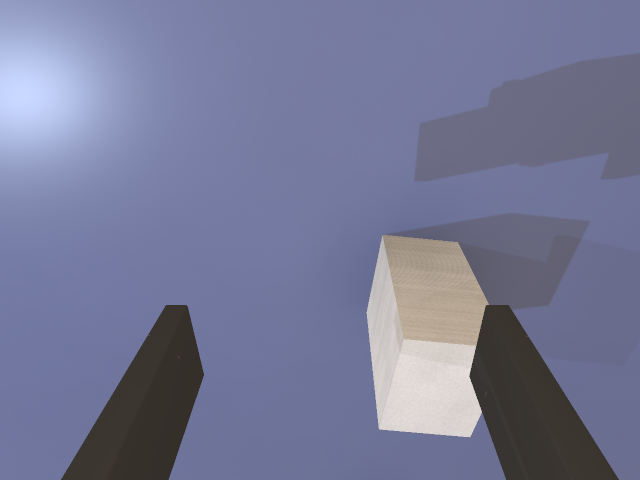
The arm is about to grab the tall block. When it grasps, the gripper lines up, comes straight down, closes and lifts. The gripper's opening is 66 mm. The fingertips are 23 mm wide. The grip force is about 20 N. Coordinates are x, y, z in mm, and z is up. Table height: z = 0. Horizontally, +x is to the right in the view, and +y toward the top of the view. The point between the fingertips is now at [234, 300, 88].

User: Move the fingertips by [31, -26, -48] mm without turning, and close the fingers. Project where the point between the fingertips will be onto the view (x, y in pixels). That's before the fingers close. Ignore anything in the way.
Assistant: [417, 301]

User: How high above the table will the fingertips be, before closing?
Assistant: 39 mm

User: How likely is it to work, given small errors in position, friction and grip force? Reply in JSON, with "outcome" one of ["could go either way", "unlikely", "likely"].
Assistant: {"outcome": "likely"}
